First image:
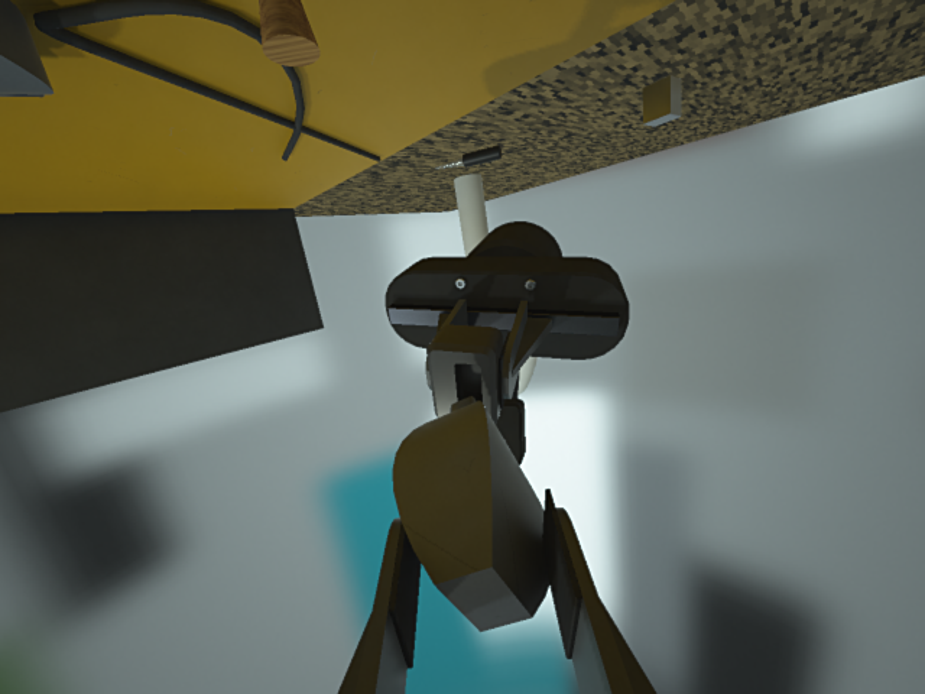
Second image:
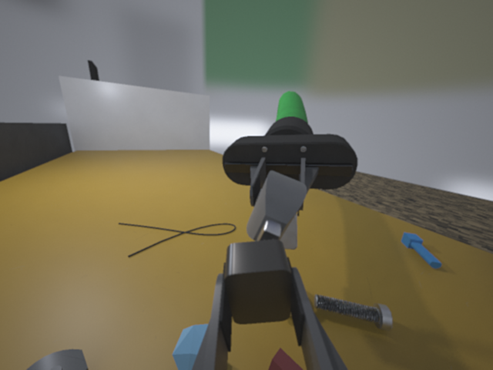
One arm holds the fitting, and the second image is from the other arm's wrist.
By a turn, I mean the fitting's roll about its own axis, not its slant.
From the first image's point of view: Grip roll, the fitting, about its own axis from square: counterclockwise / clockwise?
Counterclockwise

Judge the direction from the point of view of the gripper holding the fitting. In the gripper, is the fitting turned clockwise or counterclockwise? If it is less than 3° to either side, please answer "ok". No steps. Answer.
Counterclockwise

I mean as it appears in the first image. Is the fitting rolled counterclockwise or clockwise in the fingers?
Counterclockwise
